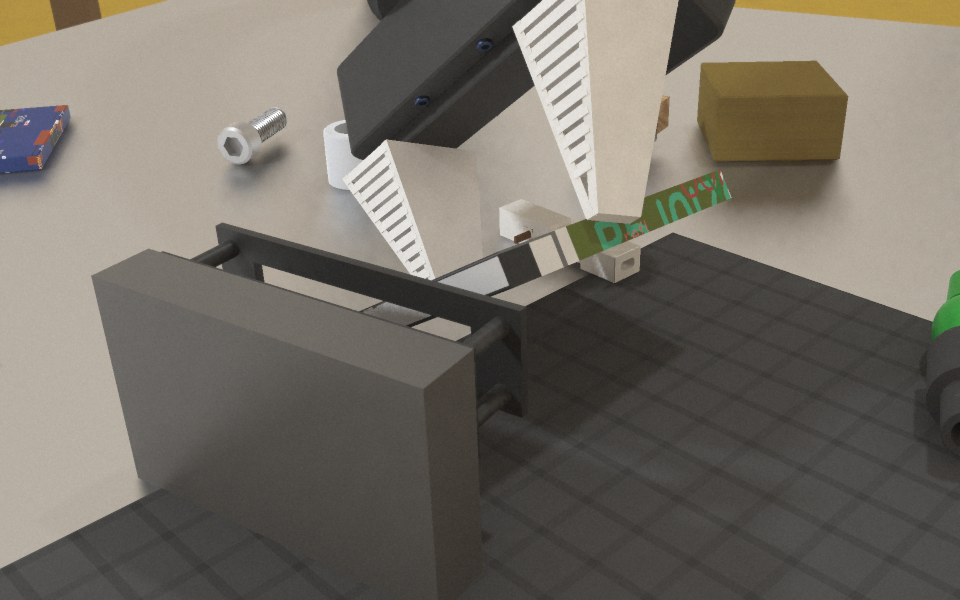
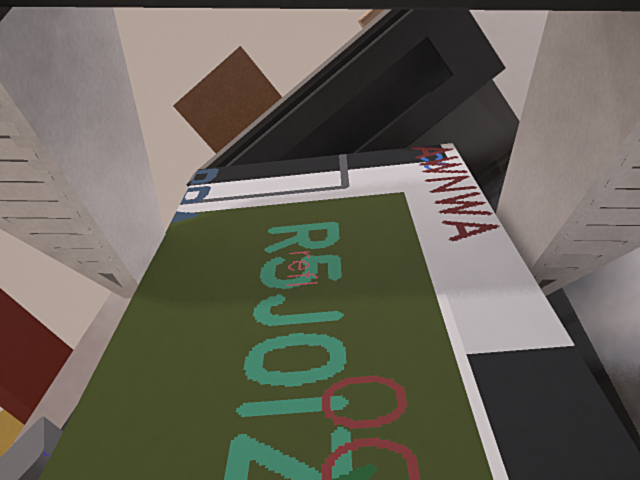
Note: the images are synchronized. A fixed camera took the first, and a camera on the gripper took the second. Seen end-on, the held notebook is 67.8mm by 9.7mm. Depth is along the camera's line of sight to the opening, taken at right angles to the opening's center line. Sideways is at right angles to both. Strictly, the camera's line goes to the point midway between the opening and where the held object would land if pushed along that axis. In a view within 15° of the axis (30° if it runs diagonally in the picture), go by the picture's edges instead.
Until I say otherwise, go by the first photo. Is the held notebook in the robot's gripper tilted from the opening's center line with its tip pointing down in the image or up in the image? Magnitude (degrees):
Up, 10 degrees

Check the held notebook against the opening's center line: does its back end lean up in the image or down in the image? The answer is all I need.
Down

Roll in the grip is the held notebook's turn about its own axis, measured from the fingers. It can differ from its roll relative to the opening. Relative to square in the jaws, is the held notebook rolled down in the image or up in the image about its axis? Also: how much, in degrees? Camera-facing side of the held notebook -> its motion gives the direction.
Down, 7 degrees

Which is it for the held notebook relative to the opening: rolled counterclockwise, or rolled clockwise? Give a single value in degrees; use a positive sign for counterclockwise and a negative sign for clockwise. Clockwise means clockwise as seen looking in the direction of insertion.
-32

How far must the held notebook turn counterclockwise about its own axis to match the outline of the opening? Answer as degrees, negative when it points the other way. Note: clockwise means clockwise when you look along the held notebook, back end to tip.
32

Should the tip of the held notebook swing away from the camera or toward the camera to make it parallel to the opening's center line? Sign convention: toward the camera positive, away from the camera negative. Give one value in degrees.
4

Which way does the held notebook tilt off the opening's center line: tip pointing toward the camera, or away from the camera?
Away

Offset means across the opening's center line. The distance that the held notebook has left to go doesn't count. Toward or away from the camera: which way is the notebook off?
Toward the camera

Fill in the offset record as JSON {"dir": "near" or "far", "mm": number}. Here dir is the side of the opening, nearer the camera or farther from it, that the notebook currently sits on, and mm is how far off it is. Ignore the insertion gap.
{"dir": "near", "mm": 5.4}
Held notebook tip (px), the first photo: (423, 303)
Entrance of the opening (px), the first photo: (364, 310)
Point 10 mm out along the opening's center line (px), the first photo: (387, 294)
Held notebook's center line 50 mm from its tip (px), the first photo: (542, 256)
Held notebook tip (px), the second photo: (325, 172)
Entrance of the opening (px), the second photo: (340, 137)
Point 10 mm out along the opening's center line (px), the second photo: (344, 143)
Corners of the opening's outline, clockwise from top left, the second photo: (233, 196), (427, 36), (453, 74), (262, 228)
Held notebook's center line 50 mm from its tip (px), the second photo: (326, 278)
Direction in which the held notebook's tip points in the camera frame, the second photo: [0.00, -0.51, 0.86]
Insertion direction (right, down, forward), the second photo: [-0.07, -0.35, 0.94]
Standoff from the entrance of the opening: 0.0138 m
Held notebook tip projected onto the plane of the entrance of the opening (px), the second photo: (321, 161)
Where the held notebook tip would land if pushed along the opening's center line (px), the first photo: (391, 325)

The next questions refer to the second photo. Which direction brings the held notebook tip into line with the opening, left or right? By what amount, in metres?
Right, 0.0055 m

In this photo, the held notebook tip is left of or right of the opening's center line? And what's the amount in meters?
Left, 0.0055 m
